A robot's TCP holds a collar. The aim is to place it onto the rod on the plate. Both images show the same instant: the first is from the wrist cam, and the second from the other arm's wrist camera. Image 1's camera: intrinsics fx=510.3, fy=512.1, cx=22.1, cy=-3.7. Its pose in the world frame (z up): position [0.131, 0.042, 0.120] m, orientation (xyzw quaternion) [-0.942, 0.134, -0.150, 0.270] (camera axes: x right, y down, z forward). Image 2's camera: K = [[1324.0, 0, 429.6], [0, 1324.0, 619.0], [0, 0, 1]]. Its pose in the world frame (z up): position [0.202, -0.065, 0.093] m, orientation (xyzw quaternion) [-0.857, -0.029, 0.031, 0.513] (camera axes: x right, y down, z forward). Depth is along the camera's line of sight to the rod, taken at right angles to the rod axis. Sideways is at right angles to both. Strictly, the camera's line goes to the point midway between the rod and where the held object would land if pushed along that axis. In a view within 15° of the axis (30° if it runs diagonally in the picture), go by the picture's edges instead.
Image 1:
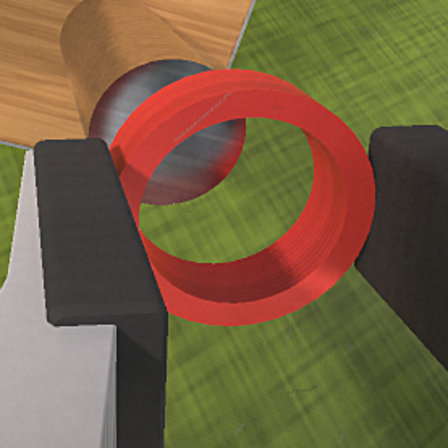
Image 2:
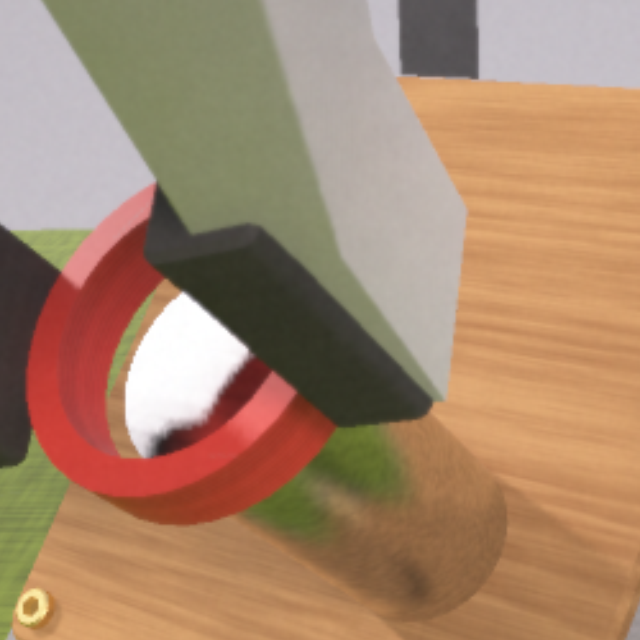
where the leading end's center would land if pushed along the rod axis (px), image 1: (201, 154)
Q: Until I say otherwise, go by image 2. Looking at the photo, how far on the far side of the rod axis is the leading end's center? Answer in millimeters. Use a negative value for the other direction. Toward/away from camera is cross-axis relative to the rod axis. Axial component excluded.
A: -5.9
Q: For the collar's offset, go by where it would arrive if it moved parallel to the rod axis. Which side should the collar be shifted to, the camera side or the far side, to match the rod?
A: The far side, 5.9 mm.
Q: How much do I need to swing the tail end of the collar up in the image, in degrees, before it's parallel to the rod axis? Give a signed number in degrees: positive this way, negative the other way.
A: 0.0
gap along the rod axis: 6.8 mm
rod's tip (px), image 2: (221, 370)
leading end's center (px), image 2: (218, 361)
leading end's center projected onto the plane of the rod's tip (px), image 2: (260, 395)
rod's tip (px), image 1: (167, 134)
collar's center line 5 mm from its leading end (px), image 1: (236, 205)
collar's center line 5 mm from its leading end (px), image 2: (184, 333)
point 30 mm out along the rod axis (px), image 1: (275, 309)
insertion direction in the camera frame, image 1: [-0.02, -0.22, 0.98]
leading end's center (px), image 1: (220, 181)
